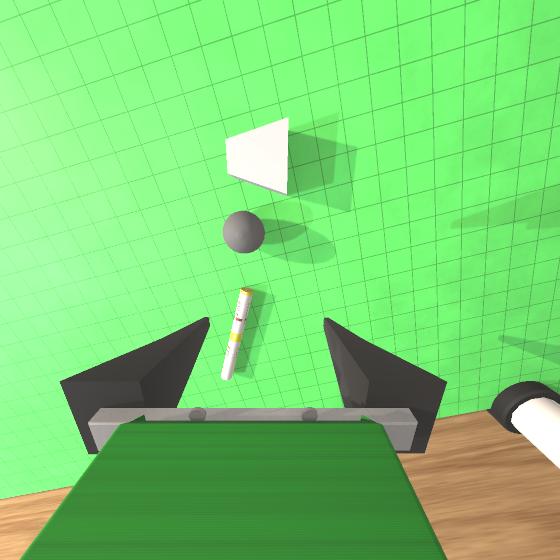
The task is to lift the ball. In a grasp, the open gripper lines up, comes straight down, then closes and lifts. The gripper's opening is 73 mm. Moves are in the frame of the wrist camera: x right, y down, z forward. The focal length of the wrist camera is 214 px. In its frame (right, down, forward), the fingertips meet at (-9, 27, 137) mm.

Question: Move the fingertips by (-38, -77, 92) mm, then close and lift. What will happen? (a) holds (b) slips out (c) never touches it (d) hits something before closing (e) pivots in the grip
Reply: a

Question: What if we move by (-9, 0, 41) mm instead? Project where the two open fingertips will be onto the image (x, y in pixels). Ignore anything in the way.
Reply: (215, 311) and (303, 312)

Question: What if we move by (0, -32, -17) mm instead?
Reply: (199, 269) and (329, 270)

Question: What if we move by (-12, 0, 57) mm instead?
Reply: (216, 309) and (297, 309)

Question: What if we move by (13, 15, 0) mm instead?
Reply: (230, 345) and (344, 345)
